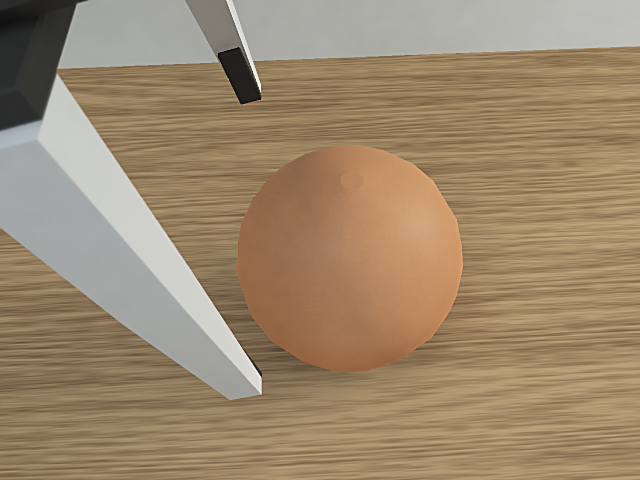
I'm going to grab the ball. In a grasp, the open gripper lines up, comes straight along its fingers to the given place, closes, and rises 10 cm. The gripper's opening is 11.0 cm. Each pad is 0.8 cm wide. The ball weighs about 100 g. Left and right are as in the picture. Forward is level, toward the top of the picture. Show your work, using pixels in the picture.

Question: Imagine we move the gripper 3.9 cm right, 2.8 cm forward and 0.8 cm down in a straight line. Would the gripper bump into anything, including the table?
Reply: Path of the gripper's tip: (249, 217) to (367, 171)
Height above the table: 4.0 cm to 3.2 cm
After 1.9 cm, a finger hits the ball at (319, 343).
Answer: Yes.
